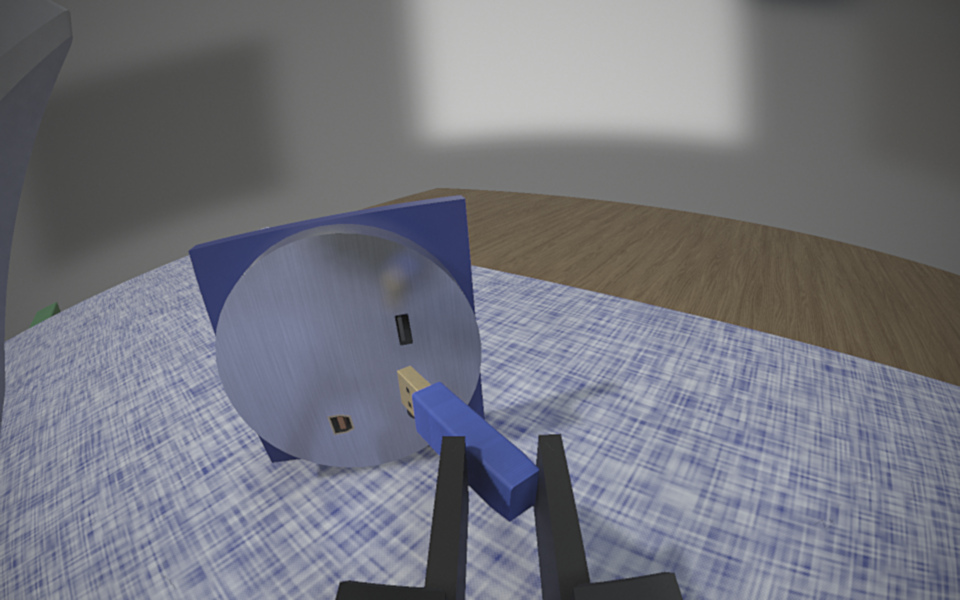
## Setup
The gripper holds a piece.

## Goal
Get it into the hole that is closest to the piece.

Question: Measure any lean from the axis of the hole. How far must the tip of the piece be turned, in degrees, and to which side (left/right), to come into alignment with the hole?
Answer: 23 degrees, right

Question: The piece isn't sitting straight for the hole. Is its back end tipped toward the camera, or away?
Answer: Away

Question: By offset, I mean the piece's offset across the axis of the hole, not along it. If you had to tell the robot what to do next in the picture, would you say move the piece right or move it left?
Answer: I'd say move it right.

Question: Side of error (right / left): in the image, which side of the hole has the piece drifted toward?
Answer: Left

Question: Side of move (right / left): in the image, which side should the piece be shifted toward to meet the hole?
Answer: Right
